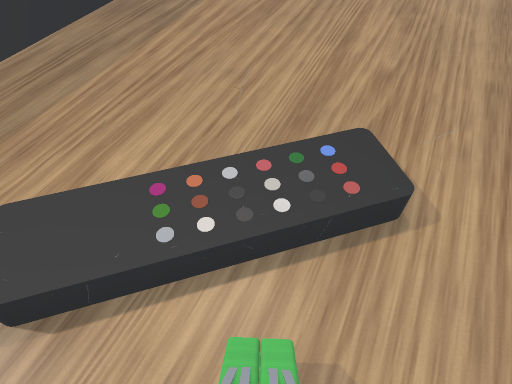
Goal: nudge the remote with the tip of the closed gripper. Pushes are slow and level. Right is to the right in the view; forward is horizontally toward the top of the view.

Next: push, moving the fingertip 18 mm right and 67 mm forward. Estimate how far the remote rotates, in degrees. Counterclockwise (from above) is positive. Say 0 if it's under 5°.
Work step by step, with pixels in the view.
The push goes from (259, 358) to (298, 193).
In the view, it goes mostly up.
The center of mass is at (211, 212). Projected to the push's height, it's at (210, 205).
The push's line passes right of the center of mass.
Pushing up, right of the center of mass, turns it counterclockwise.
Answer: 16
